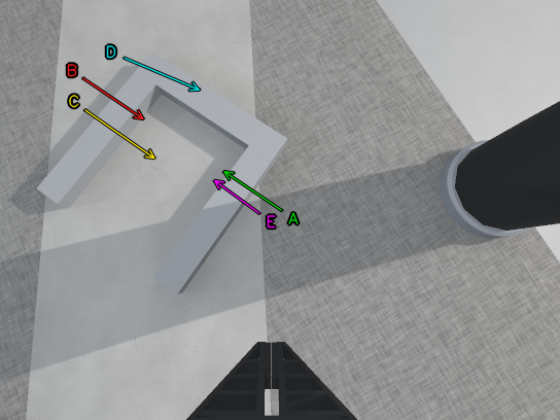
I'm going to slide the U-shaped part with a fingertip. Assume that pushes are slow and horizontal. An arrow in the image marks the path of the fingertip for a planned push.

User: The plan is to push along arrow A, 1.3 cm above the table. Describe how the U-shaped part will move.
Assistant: It slides along with almost no turn.
